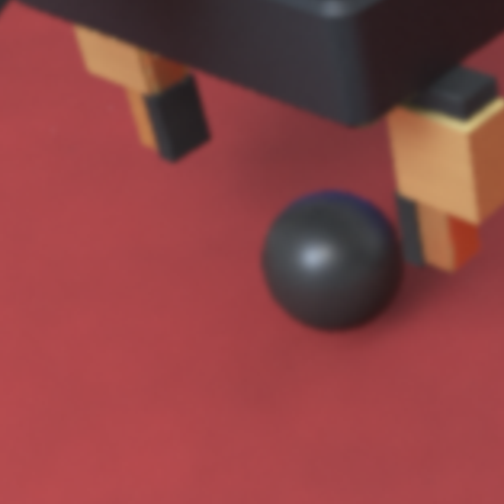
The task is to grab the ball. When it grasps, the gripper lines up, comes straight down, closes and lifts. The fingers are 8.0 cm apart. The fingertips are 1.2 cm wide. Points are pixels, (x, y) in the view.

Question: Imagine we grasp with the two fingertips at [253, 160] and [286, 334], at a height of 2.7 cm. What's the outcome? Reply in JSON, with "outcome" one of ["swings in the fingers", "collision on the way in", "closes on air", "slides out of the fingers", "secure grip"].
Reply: {"outcome": "slides out of the fingers"}
